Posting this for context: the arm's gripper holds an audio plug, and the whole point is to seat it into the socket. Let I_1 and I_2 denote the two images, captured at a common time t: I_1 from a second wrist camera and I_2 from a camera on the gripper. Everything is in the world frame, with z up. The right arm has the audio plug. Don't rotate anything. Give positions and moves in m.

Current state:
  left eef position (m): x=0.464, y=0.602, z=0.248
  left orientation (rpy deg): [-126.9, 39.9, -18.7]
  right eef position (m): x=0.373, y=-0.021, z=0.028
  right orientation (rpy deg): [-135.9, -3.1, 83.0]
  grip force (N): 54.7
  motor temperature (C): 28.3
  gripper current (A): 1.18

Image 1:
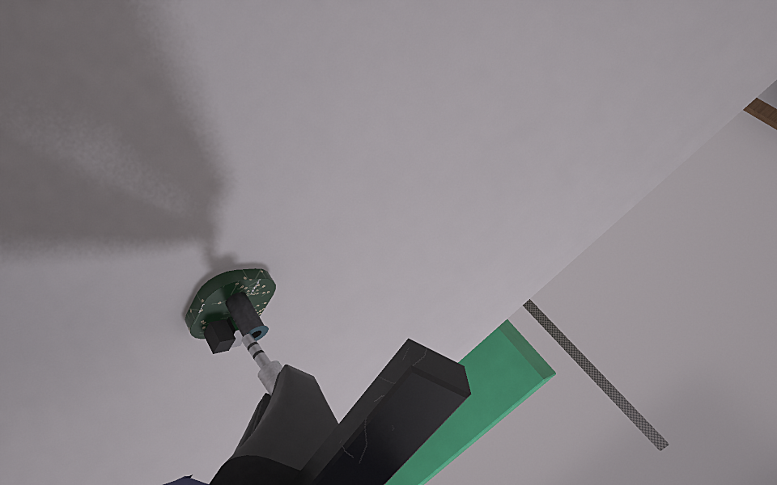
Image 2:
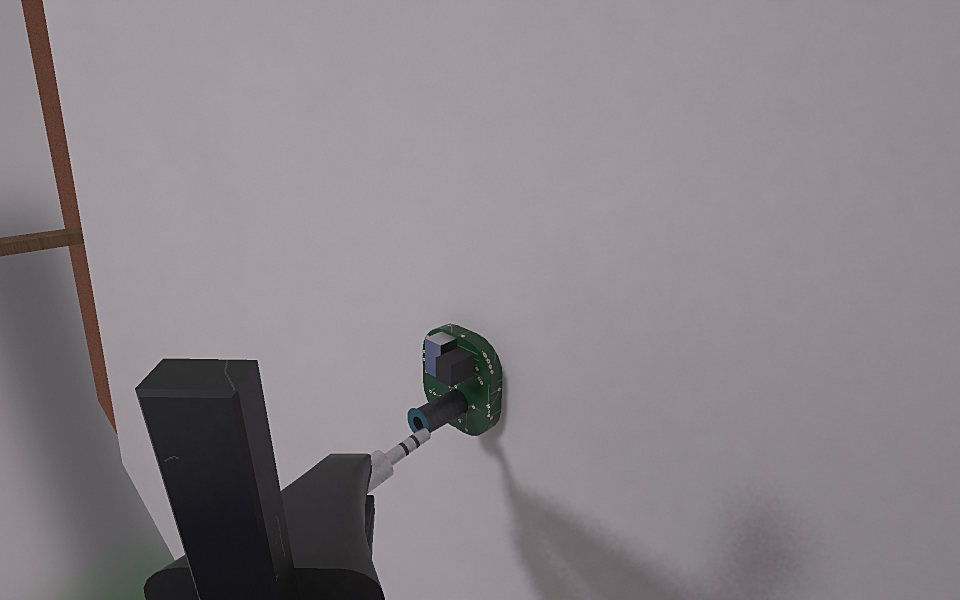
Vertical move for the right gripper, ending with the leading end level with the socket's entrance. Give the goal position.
x=0.373, y=-0.021, z=0.028
